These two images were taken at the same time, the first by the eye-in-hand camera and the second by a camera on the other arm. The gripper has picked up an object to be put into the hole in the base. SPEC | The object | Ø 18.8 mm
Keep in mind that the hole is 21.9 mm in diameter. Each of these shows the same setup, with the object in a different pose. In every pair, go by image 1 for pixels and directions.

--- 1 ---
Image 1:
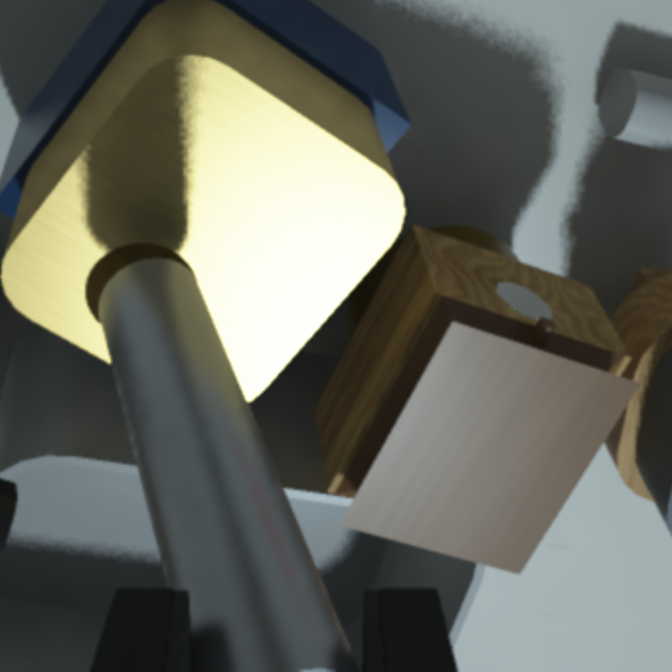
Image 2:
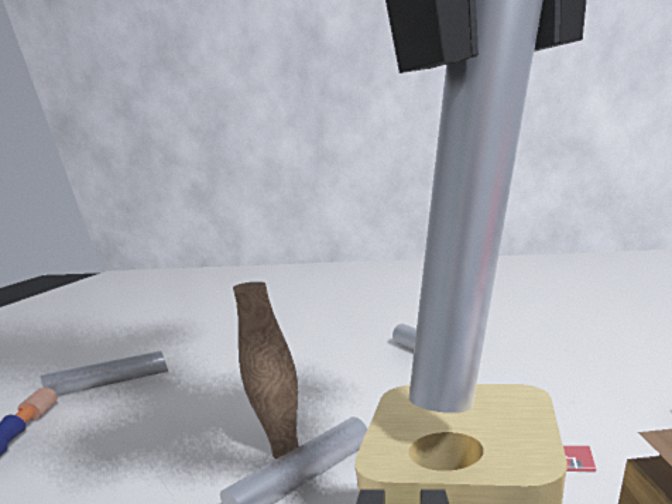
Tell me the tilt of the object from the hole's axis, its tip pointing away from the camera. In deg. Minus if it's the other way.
+2
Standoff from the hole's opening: 12.9 mm

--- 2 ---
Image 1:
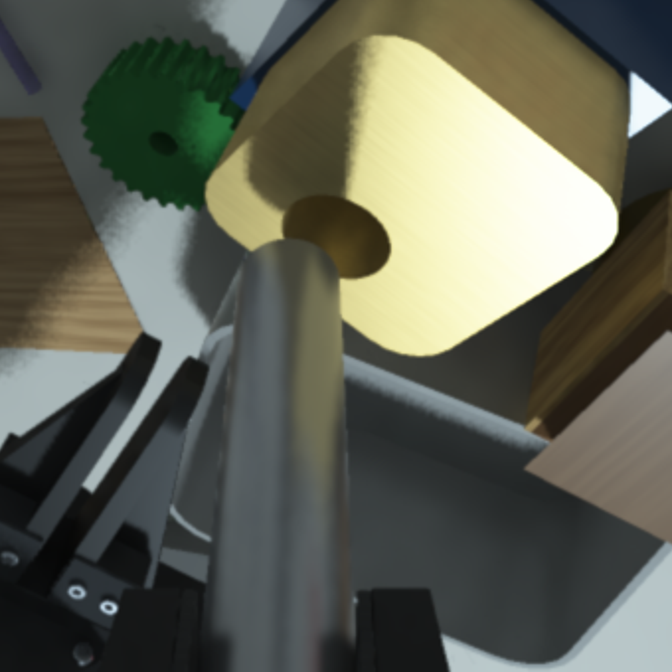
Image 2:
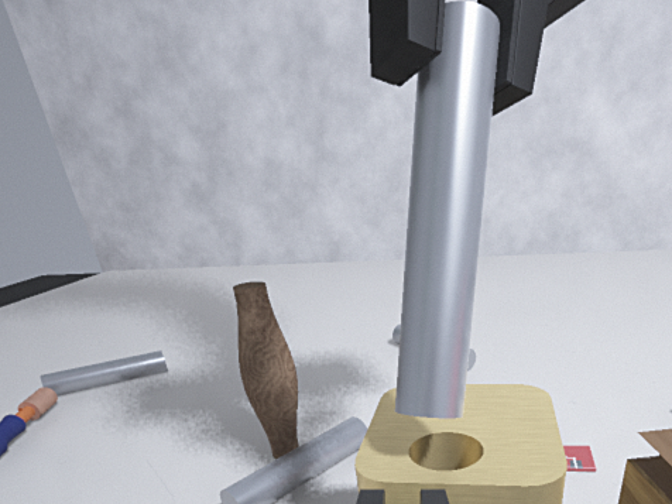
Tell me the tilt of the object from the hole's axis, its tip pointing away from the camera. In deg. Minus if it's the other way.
+18
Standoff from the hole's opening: 13.5 mm

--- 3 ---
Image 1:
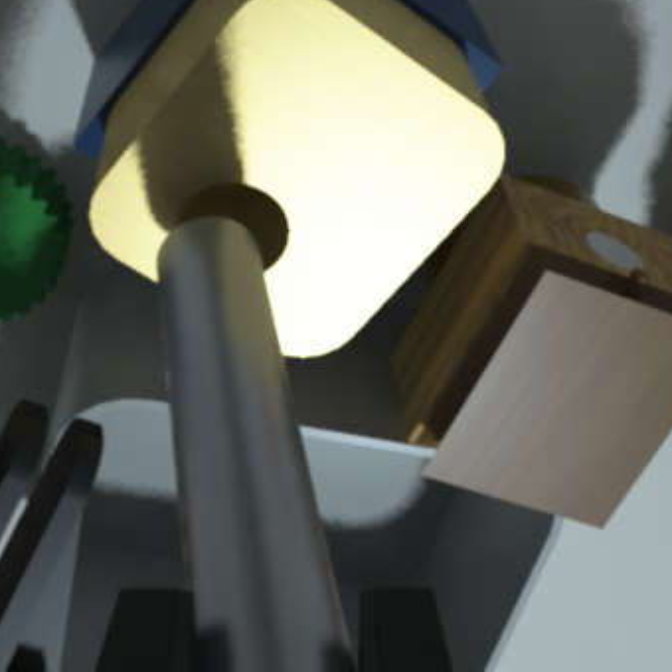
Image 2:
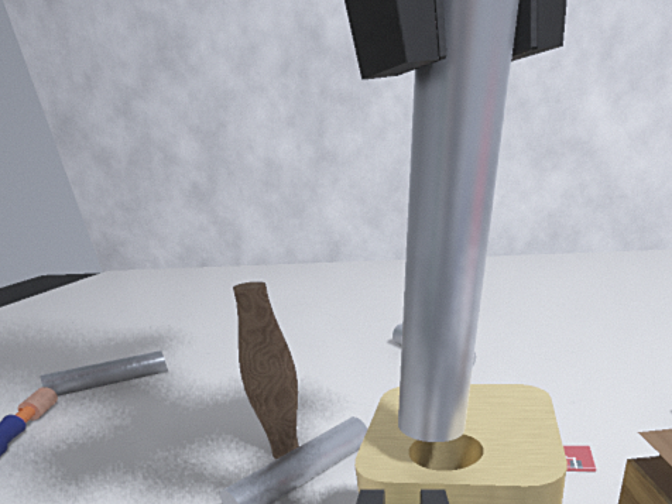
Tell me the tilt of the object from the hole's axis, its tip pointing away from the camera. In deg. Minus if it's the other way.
-2
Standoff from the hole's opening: 9.4 mm

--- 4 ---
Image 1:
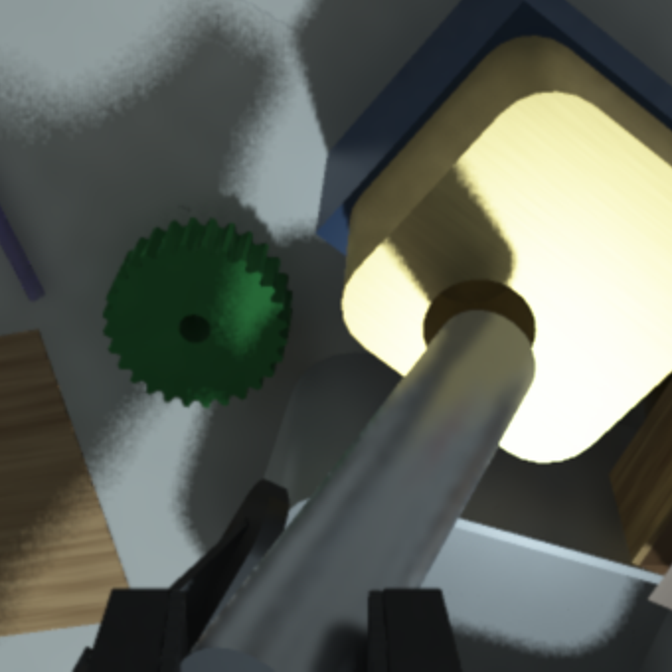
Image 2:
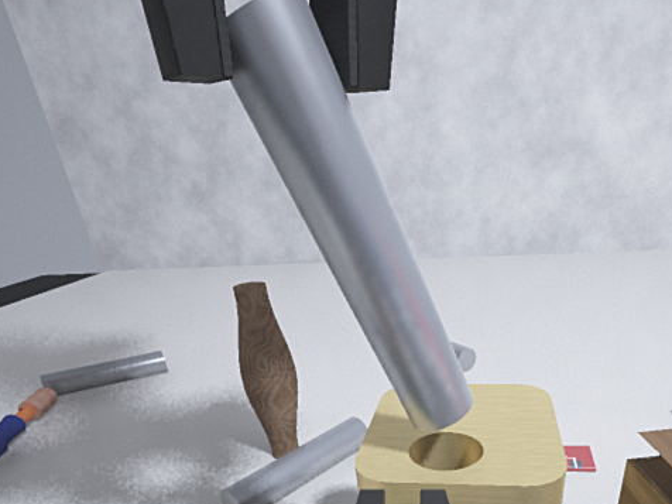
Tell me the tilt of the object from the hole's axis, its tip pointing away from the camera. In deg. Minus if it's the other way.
+8
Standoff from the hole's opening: 12.7 mm

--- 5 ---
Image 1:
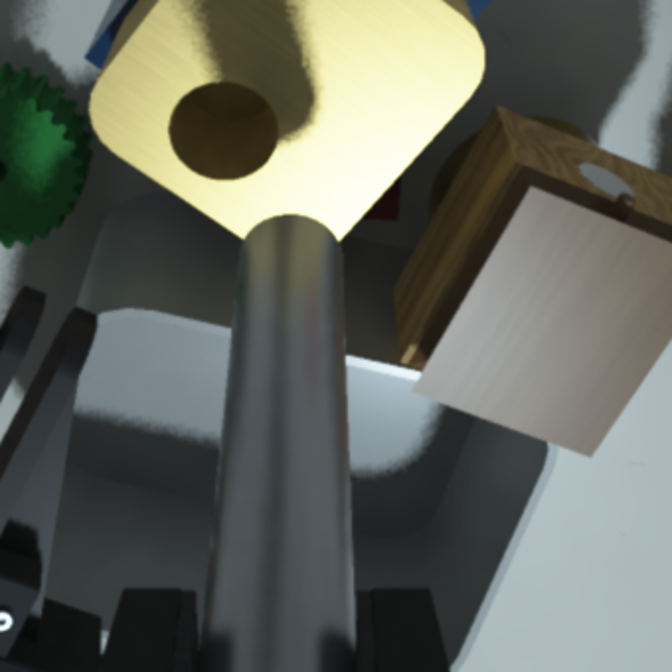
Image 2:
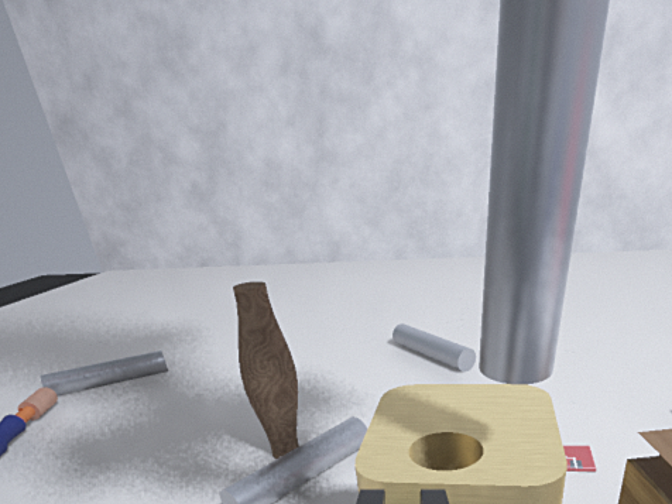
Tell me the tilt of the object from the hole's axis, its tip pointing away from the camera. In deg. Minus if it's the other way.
-4
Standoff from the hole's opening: 26.0 mm
